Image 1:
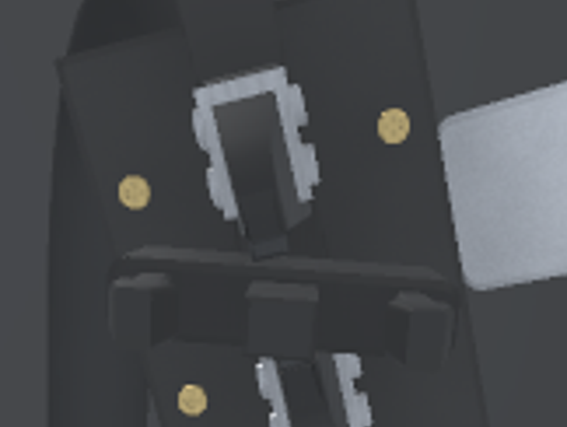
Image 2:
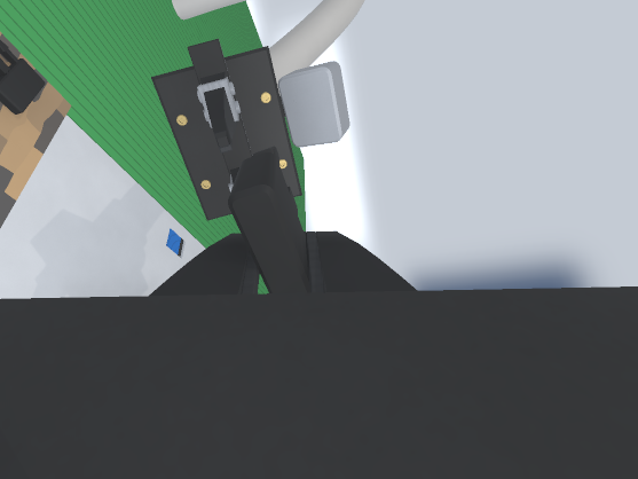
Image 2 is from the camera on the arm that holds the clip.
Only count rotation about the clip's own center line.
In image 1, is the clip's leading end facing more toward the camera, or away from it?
toward
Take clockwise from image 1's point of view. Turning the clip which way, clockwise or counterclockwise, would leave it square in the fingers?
counterclockwise
